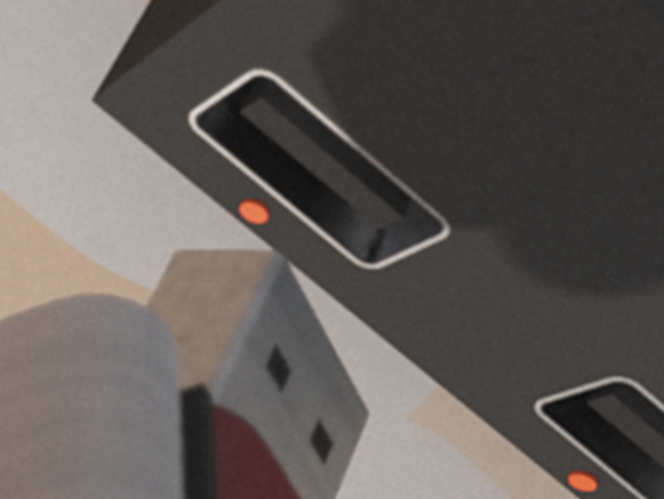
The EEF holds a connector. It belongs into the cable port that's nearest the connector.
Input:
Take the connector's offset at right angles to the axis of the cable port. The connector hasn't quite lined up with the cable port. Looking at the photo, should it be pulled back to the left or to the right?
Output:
It should be pulled back to the left.
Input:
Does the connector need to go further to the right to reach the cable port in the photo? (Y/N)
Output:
N
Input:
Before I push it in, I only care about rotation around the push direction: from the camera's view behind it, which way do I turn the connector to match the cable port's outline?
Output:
Counterclockwise
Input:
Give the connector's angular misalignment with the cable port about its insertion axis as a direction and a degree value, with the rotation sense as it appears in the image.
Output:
clockwise 28 deg
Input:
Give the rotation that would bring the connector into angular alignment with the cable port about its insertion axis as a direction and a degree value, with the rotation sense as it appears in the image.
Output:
anticlockwise 28 deg
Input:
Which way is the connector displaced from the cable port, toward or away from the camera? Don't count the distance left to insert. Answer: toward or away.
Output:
away
